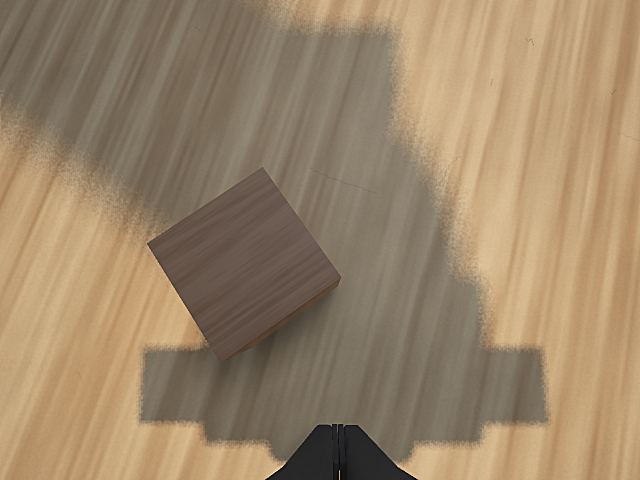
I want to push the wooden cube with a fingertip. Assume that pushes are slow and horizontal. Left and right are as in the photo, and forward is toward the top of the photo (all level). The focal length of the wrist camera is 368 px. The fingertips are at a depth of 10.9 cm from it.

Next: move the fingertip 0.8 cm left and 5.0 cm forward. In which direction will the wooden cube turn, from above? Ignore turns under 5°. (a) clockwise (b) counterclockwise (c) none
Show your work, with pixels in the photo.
The push goes from [337, 434] to [311, 267].
In the photo, it goes mostly up.
The center of mass is at [256, 268]. Projected to the push's height, it's at [263, 272].
The push's line passes right of the center of mass.
Pushing up, right of the center of mass, turns it counterclockwise.
Answer: b
